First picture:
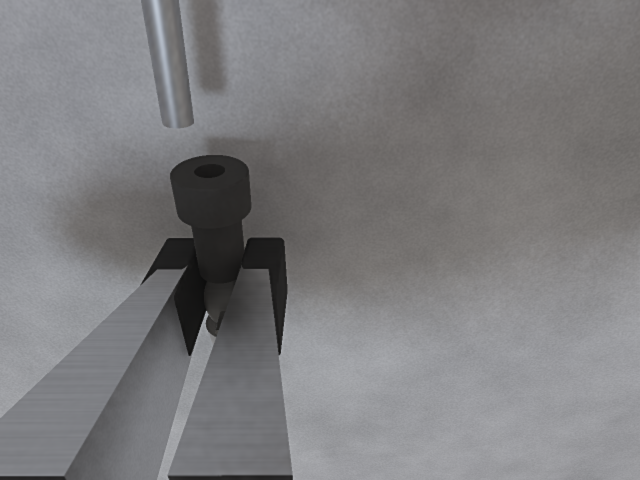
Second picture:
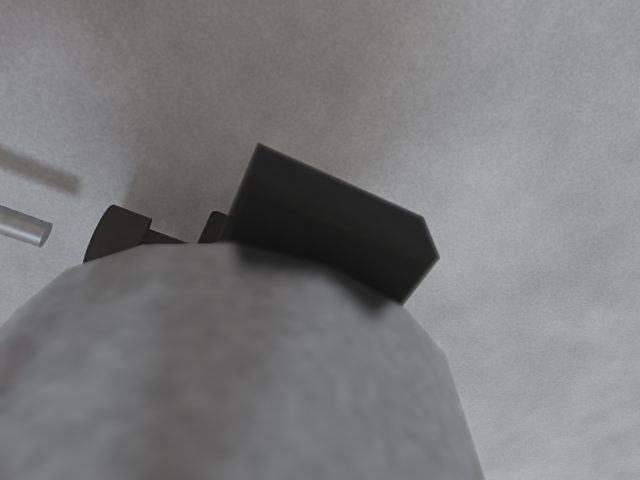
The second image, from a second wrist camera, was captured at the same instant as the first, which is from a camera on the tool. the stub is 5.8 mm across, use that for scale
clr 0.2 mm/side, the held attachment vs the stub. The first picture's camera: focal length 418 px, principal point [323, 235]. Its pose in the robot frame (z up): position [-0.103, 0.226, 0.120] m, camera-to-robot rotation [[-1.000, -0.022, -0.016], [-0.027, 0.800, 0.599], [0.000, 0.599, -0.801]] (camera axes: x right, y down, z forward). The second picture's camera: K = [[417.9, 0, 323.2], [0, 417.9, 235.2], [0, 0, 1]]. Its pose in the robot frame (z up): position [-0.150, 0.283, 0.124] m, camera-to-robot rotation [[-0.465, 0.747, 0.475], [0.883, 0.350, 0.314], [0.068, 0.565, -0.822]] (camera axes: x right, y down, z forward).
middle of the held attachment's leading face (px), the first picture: [209, 170]
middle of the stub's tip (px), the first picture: [178, 122]
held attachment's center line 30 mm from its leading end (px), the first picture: [224, 279]
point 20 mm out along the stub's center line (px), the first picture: [191, 209]
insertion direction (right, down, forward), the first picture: [0.06, -0.80, -0.60]
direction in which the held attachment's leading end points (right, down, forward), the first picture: [0.04, -0.81, -0.59]
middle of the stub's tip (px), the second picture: [46, 235]
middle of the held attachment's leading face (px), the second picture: [98, 236]
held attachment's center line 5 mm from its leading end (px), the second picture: [121, 244]
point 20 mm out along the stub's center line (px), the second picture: [136, 267]
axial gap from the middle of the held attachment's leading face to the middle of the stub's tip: 1.00 cm
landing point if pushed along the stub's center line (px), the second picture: [50, 218]
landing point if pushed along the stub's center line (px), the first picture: [204, 124]
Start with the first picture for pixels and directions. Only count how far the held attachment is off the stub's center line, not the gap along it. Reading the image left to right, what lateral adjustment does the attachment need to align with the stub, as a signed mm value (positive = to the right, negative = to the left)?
-4.8 mm
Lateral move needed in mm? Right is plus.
-4.8 mm
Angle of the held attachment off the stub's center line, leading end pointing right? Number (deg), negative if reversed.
-1
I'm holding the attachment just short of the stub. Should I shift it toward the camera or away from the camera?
I should shift it away from the camera.
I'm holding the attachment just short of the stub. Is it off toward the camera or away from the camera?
It's off toward the camera.
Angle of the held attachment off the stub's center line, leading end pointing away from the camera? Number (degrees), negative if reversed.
1
